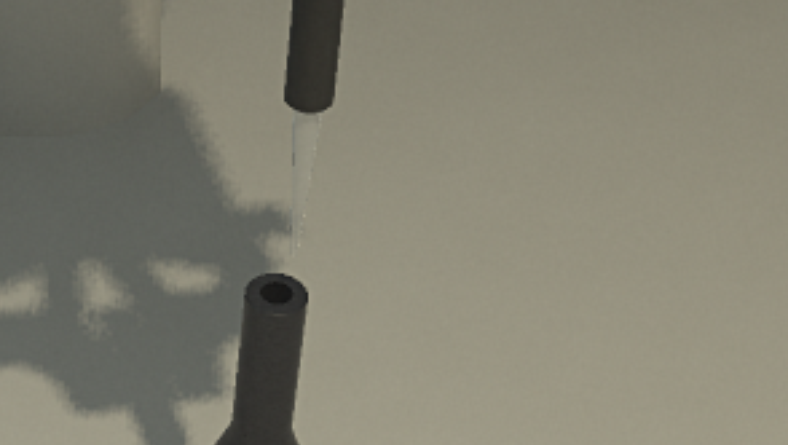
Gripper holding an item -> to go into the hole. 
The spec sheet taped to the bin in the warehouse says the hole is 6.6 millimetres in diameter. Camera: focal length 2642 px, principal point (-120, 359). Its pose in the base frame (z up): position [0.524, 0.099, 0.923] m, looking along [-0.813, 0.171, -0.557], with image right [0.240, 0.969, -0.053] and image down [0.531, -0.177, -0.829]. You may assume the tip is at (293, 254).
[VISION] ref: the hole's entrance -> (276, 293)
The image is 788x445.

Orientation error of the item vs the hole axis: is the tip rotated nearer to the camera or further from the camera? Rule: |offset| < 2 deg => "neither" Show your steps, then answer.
If it were straight, the item would be seen about 48° from end-on
It's seen about 55° from end-on
Its back end leans 55 - 48 = 7° further from the camera, so its tip points nearer to the camera
=> nearer

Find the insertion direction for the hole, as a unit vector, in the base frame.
[-0.18, 0.01, -0.98]

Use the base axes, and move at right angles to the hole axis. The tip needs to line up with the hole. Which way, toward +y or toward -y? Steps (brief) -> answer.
Move to the right ≈ -2.5 mm, along [0.42, 0.91, -0.07]
Move further from the camera ≈ -1.7 mm, along [-0.89, 0.42, 0.17]
y: -2.5 × 0.91 + -1.7 × 0.42 = -3.0 mm
=> -y

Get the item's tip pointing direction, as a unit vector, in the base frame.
[-0.07, -0.02, -1.00]

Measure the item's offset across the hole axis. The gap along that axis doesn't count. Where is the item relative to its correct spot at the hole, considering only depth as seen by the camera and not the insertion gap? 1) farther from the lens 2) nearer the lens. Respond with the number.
1

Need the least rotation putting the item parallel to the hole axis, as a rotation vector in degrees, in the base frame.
[2, 6, 0]

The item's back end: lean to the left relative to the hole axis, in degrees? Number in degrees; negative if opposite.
1

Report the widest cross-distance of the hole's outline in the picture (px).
33 px

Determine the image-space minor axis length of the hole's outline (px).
22 px

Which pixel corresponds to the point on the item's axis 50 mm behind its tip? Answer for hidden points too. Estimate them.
(314, 38)

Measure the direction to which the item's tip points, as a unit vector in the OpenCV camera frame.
[0.02, 0.79, 0.61]

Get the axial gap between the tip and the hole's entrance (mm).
9.4 mm

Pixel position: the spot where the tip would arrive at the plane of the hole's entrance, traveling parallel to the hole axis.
(289, 288)
